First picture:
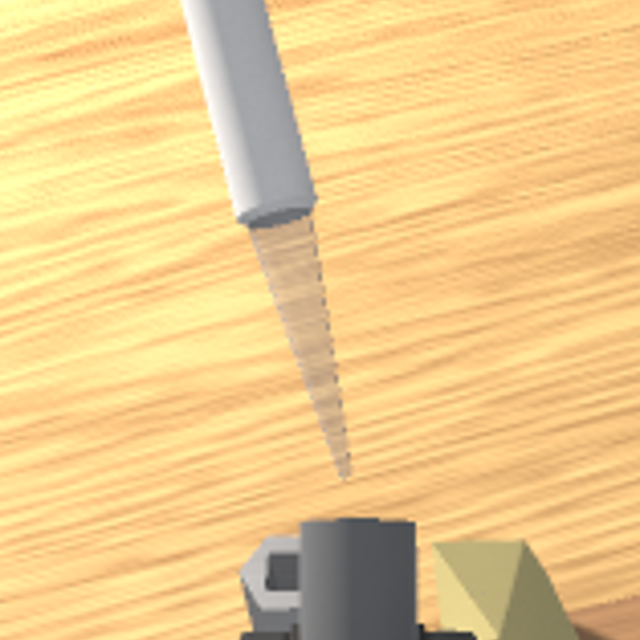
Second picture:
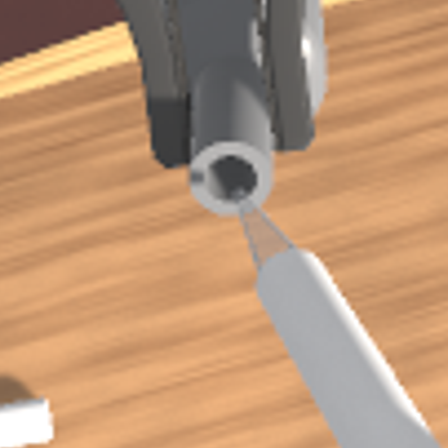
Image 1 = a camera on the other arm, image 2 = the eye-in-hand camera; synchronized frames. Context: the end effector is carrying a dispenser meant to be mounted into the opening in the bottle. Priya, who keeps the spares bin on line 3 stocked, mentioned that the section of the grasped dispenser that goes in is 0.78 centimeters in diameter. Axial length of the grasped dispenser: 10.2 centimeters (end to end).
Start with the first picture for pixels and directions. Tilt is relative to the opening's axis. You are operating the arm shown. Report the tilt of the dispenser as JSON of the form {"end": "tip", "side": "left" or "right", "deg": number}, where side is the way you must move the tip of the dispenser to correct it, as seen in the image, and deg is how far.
{"end": "tip", "side": "left", "deg": 15}
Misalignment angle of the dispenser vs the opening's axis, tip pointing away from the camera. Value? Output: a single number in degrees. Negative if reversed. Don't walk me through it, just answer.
4
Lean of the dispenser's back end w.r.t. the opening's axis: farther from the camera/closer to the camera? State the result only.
closer
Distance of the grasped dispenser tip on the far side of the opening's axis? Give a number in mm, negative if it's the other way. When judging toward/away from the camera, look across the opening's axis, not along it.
0
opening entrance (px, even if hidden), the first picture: (357, 523)
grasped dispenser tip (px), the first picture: (346, 477)
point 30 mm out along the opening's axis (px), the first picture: (357, 268)
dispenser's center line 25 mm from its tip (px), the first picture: (292, 269)
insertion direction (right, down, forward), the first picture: [0.00, 0.99, -0.17]
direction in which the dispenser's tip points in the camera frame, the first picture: [0.25, 0.96, -0.09]
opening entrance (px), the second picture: (230, 179)
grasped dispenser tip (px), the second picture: (237, 192)
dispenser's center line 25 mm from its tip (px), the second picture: (277, 259)
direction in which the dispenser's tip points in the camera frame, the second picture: [-0.29, -0.39, 0.87]
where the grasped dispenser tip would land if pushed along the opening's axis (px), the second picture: (238, 176)
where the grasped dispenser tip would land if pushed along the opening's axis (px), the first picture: (346, 523)
